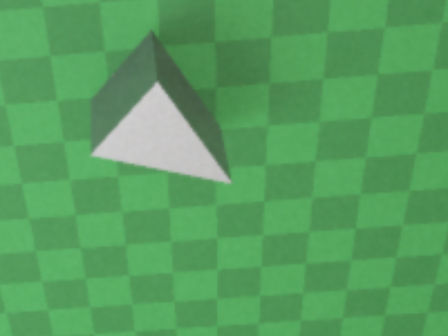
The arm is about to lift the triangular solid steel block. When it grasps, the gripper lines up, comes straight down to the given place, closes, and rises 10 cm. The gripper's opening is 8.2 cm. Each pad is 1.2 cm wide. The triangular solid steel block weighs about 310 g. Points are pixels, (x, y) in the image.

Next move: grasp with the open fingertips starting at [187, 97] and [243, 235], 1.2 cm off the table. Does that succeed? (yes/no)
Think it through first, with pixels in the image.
Way in: a finger hits the triangular solid steel block at [195, 133].
Answer: no
